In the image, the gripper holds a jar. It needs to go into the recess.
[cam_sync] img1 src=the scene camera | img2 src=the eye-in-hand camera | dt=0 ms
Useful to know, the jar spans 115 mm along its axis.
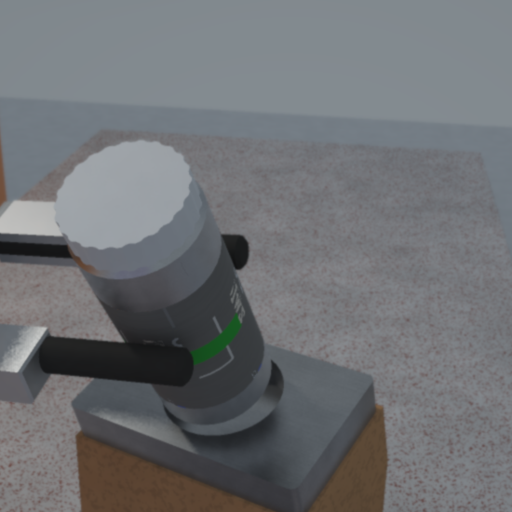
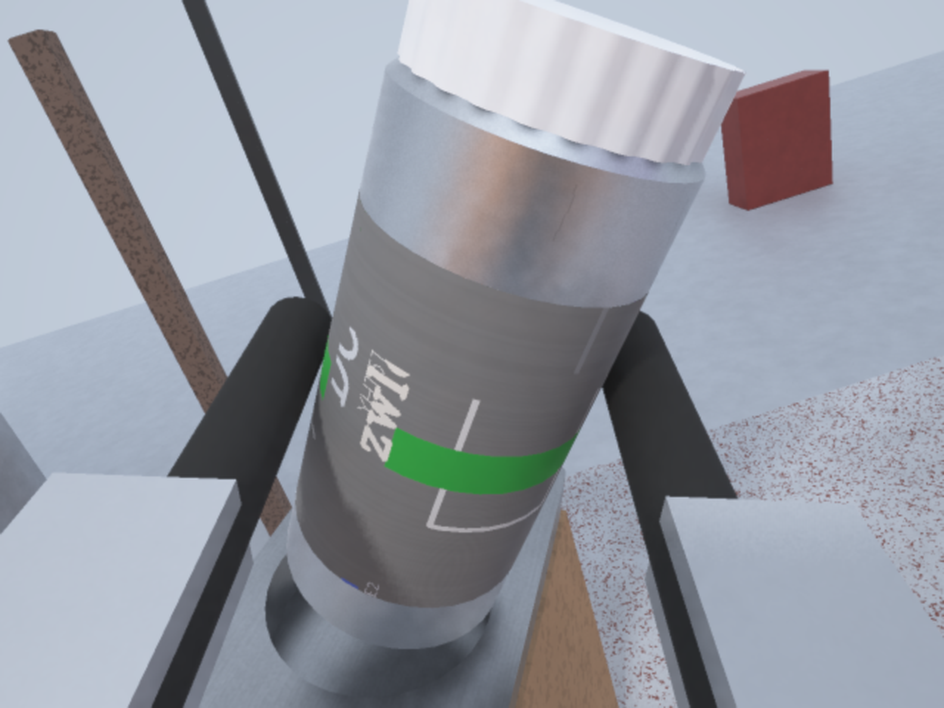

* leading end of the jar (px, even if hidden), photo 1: (215,375)
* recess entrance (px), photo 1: (223,389)
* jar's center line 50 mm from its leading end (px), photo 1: (180,307)
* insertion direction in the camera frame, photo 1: [0.13, 0.73, 0.67]
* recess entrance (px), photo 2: (381,587)
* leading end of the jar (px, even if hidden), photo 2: (395,552)
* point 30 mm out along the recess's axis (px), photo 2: (375,495)
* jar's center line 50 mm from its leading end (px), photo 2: (455,382)
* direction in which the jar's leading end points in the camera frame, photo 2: [-0.28, 0.82, 0.51]
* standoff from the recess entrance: 1.2 cm
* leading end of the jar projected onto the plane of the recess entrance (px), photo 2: (397,588)
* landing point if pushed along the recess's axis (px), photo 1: (220,396)

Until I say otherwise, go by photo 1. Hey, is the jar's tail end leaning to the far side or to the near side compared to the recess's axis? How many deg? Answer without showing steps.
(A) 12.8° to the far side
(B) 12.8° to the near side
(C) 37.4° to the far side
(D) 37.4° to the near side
B

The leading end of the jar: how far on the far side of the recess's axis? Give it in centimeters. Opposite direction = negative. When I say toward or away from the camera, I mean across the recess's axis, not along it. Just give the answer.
-0.3

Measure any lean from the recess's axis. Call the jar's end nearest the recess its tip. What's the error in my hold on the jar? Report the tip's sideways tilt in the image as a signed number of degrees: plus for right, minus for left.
7.5°
